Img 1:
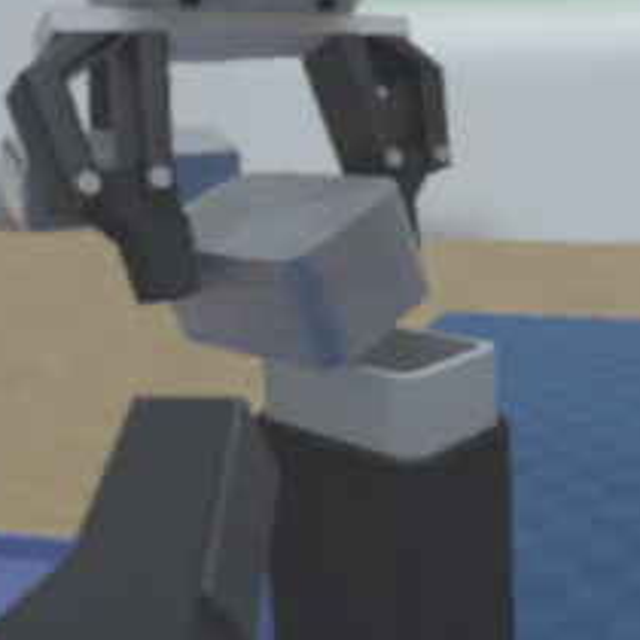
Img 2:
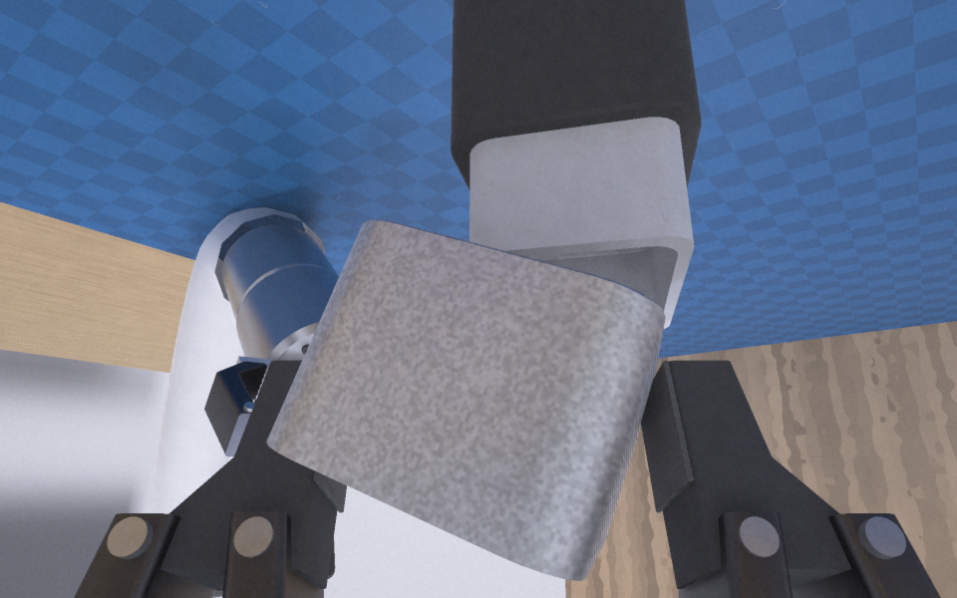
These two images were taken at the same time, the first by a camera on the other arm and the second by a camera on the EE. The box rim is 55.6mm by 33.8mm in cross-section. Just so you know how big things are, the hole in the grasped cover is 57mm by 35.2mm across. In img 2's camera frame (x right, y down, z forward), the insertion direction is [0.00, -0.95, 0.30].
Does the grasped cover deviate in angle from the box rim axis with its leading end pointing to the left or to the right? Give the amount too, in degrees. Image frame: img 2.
21° right
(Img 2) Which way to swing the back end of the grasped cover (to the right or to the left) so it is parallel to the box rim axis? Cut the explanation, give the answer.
Right
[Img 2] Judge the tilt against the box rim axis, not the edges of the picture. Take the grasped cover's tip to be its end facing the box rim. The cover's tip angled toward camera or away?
toward
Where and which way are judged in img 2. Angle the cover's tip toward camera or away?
away
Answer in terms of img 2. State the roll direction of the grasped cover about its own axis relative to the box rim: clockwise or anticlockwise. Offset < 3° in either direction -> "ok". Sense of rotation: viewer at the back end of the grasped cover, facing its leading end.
ok
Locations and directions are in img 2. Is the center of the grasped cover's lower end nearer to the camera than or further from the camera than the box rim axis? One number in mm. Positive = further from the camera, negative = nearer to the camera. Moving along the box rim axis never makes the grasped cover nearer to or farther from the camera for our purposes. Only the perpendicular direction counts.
-16
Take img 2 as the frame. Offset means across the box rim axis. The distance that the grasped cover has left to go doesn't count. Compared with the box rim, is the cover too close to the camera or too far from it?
Too close
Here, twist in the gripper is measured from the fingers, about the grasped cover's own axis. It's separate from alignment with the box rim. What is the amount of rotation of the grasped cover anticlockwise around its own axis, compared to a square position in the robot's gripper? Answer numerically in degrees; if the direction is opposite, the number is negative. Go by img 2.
16
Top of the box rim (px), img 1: (376, 344)
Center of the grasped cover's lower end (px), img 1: (305, 311)
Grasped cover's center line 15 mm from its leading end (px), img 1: (284, 261)
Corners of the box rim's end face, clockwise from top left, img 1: (252, 343), (348, 315), (503, 345), (410, 380)
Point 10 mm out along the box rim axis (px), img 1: (373, 305)
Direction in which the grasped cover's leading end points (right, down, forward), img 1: [0.24, 0.84, 0.49]
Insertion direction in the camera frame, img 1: [0.02, 0.97, 0.22]
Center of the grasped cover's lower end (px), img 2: (534, 319)
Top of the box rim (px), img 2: (586, 300)
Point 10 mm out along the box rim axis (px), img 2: (589, 352)
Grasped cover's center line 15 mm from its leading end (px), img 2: (502, 408)
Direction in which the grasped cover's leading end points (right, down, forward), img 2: [0.35, -0.91, 0.20]
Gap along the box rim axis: 8 mm
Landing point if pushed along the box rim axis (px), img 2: (532, 273)
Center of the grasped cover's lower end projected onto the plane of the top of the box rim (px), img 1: (307, 341)
